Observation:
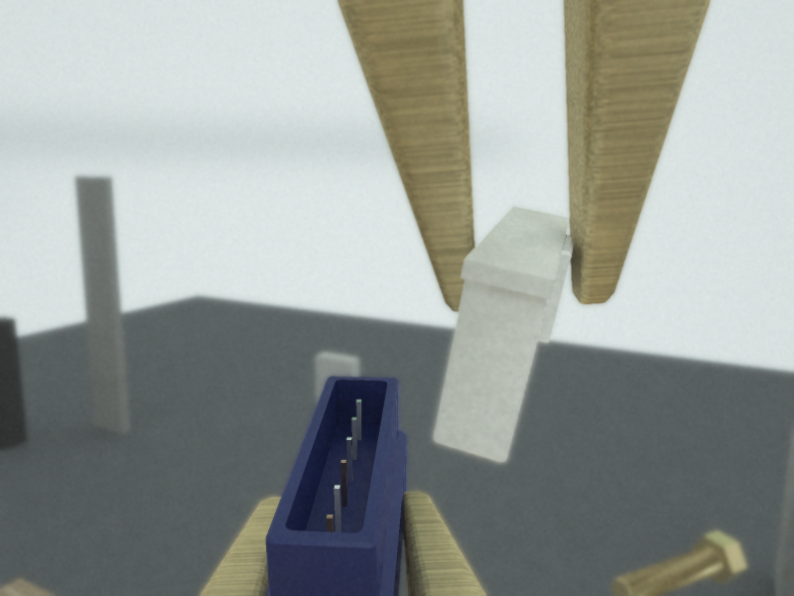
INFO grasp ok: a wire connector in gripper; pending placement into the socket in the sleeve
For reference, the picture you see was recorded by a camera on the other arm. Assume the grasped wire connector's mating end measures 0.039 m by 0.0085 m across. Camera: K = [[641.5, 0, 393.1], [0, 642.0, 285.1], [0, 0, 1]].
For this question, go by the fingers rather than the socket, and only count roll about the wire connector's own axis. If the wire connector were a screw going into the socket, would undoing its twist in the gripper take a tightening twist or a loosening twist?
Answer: It would take a loosening twist of 13 degrees.
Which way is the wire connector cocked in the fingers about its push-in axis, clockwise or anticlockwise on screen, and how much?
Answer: clockwise, 13°
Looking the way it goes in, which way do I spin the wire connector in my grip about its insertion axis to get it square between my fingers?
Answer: Counterclockwise
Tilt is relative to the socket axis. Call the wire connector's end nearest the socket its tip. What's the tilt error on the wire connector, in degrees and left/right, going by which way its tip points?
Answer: 9° left
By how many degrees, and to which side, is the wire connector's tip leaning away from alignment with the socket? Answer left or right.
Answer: 9 degrees, left
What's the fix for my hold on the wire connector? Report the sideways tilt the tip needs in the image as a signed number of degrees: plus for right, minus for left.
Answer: 9°
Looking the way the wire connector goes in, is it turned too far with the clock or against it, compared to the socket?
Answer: With it
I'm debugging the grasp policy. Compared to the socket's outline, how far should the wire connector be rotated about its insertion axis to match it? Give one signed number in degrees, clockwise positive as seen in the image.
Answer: -13°
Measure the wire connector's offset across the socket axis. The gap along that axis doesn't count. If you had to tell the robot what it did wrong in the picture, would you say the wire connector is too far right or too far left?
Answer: I'd say it's too far right.
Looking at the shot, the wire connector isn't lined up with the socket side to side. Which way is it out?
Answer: Right
